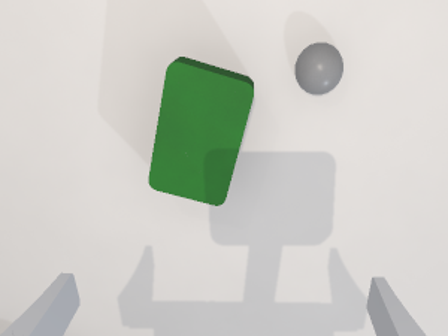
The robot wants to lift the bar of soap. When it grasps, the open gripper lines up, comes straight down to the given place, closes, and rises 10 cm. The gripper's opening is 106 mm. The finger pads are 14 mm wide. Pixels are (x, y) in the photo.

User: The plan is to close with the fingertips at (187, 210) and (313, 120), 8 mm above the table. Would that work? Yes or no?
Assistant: No
